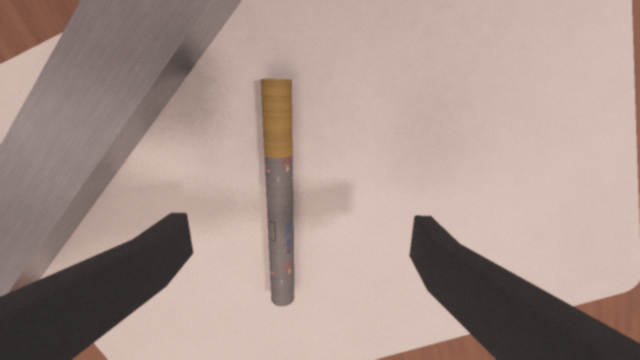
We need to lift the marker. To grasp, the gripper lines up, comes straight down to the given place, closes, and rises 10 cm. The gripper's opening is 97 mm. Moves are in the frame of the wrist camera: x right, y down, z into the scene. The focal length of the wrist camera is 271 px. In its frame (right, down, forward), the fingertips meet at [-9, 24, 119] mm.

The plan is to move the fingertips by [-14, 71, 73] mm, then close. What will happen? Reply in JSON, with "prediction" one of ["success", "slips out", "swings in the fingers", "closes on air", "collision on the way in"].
{"prediction": "closes on air"}

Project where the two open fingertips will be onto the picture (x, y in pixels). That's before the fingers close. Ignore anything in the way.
[219, 313] and [356, 315]

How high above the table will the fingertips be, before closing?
6 mm

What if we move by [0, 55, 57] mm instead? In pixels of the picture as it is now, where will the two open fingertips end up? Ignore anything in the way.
[232, 300] and [381, 303]
